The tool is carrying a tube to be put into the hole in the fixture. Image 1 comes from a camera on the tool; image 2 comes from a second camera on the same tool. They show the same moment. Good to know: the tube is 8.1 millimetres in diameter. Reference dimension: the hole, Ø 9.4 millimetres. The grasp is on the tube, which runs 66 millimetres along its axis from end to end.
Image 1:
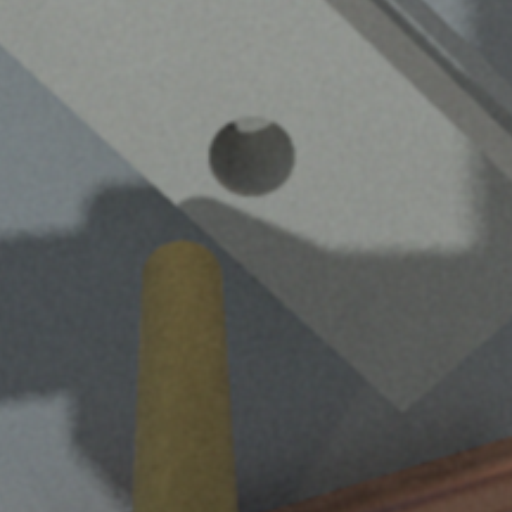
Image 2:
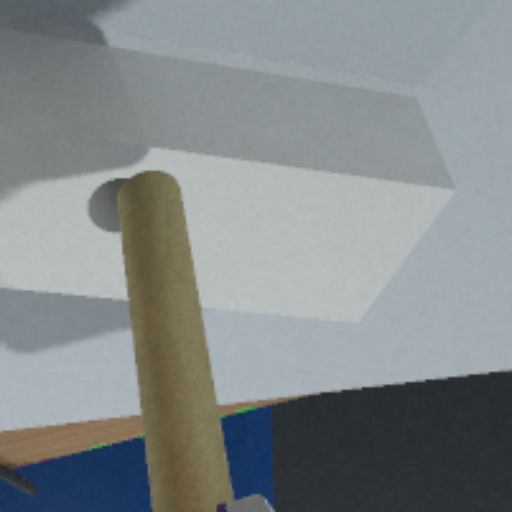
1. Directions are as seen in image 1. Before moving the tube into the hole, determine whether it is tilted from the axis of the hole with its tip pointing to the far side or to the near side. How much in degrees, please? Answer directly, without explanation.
0°
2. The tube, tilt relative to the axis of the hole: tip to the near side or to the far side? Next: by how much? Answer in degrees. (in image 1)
0°
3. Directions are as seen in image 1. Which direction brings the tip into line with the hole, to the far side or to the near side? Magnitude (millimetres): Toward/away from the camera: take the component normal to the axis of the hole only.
7.3 mm to the near side
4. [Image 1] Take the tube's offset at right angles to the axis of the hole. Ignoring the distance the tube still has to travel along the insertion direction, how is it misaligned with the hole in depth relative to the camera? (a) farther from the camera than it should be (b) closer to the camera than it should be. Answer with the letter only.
a
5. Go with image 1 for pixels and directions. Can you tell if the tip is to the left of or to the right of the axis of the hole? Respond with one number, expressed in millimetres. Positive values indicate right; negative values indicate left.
-7.7
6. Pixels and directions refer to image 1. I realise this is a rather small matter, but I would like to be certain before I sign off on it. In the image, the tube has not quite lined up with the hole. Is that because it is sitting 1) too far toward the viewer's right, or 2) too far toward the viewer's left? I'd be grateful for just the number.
2
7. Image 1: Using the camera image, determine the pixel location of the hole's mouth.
(251, 156)
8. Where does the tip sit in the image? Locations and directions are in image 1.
(182, 277)
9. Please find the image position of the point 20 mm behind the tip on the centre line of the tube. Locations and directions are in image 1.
(183, 401)
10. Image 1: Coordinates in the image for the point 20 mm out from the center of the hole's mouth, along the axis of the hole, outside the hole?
(260, 253)
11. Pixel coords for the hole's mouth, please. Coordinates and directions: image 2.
(119, 206)
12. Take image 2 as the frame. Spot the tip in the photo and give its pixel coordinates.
(148, 198)
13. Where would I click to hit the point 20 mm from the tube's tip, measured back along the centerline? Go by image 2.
(166, 319)
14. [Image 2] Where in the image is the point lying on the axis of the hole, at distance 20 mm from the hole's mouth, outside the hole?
(133, 309)
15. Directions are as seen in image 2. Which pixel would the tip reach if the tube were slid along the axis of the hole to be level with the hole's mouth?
(139, 139)
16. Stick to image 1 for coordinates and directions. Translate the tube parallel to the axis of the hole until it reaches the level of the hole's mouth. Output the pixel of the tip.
(183, 221)
